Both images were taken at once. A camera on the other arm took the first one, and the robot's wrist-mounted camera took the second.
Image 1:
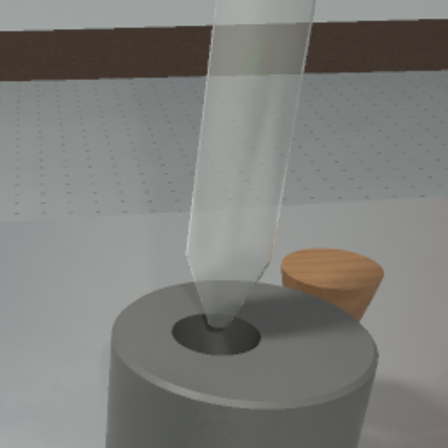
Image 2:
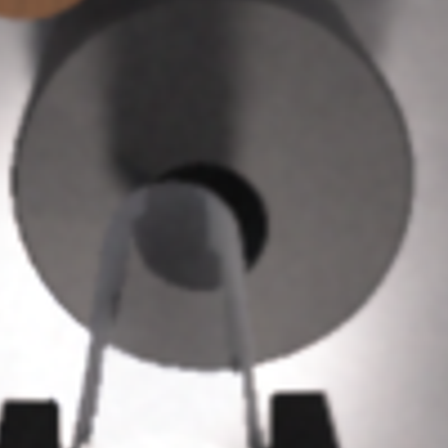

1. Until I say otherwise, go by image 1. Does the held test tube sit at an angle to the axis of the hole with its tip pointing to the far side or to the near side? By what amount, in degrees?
Near side, 2 degrees
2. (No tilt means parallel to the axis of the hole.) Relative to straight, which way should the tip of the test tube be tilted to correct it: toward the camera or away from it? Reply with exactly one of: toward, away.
away
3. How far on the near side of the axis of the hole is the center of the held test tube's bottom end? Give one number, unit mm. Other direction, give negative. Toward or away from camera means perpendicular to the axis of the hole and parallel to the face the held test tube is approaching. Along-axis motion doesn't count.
-5.3
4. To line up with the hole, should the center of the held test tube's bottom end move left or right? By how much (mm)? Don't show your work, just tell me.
Left, 0.3 mm
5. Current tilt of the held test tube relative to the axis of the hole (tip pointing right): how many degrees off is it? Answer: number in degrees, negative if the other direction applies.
-1
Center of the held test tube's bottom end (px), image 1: (218, 323)
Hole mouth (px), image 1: (215, 333)
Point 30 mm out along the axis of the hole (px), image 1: (229, 223)
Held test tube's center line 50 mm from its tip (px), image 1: (246, 129)
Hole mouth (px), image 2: (200, 227)
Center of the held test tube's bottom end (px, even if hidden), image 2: (173, 212)
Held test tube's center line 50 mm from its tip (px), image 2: (170, 323)
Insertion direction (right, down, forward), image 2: [0.01, -0.33, 0.95]
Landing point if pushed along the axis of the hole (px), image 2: (173, 211)
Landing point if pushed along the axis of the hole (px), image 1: (218, 324)
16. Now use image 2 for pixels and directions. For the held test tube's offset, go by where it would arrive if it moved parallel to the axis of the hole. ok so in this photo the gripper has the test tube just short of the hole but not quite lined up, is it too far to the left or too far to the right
too far to the left
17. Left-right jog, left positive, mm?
-4.3 mm
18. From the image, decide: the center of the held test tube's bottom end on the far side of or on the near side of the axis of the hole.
Near side
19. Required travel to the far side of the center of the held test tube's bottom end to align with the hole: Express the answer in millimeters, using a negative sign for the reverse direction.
+3.1
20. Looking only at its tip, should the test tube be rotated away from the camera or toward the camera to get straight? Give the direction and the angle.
Toward the camera, 2°
